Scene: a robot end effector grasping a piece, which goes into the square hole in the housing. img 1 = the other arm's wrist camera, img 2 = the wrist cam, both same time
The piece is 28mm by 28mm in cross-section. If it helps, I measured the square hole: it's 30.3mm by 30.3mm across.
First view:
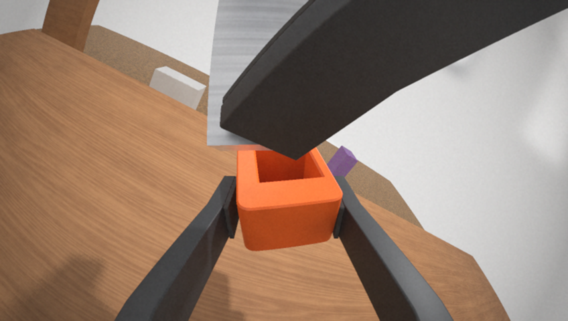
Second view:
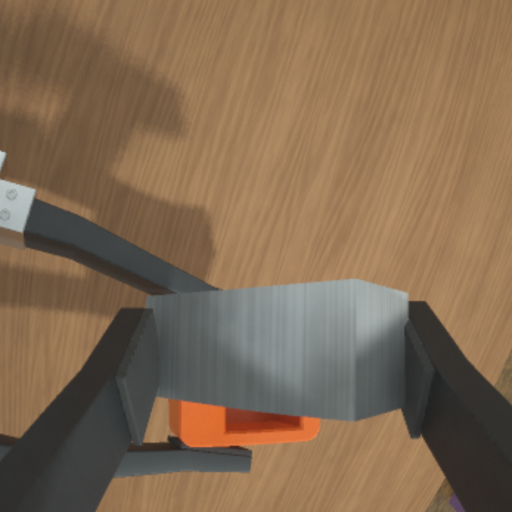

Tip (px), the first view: (261, 148)
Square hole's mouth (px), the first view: (285, 161)
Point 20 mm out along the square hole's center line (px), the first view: (287, 126)
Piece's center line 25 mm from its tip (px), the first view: (261, 70)
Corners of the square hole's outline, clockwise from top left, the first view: (255, 149), (306, 145), (322, 175), (259, 181)
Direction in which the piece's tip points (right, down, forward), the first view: [0.02, 1.00, 0.00]
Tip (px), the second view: (181, 346)
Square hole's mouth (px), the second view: (263, 390)
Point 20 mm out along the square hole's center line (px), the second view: (282, 392)
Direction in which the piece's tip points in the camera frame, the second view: [-0.79, 0.08, 0.60]
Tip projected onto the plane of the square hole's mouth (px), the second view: (168, 350)
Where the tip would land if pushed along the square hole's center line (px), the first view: (264, 214)

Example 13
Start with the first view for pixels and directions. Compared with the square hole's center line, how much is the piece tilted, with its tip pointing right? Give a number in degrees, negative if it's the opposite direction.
1

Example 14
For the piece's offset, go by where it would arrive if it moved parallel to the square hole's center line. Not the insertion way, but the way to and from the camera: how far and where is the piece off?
37.9 mm too close to the camera

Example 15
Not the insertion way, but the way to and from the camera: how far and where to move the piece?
37.9 mm farther from the camera

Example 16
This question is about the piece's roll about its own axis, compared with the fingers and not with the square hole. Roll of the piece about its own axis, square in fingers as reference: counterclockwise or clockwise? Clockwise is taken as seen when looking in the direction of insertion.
Clockwise

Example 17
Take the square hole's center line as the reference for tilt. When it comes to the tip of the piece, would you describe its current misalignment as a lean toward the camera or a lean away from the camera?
Toward

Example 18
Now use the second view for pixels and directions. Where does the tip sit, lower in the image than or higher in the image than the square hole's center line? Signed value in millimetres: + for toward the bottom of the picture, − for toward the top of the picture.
-14.2

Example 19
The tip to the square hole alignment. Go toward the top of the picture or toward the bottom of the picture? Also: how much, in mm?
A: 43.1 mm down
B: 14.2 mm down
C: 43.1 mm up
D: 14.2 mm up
B
